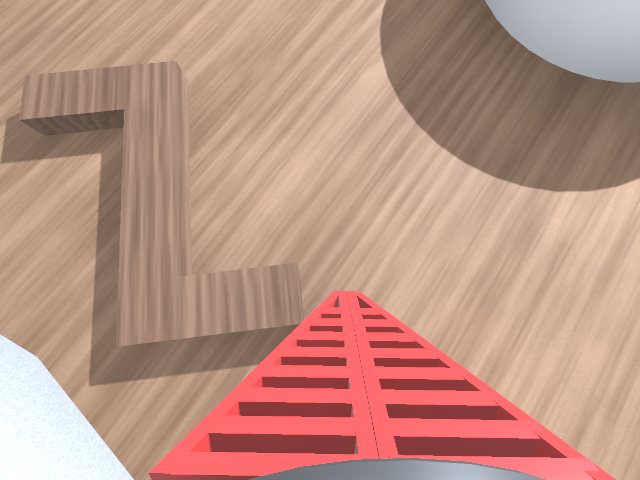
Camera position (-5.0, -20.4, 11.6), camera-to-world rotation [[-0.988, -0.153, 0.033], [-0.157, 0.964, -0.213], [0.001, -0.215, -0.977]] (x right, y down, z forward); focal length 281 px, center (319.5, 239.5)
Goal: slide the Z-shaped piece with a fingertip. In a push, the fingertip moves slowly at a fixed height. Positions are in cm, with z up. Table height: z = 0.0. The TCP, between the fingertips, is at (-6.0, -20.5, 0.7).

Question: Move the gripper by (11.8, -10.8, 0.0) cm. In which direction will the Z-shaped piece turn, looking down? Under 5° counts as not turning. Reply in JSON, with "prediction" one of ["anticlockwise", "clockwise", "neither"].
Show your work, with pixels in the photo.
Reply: The push goes from (346, 304) to (131, 33).
In the photo, it goes mostly up.
The center of mass is at (157, 192).
The push's line passes right of the center of mass.
Pushing up, right of the center of mass, turns it counterclockwise.
Answer: {"prediction": "anticlockwise"}

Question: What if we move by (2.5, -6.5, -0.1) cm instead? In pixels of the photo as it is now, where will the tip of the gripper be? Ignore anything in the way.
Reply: (309, 143)
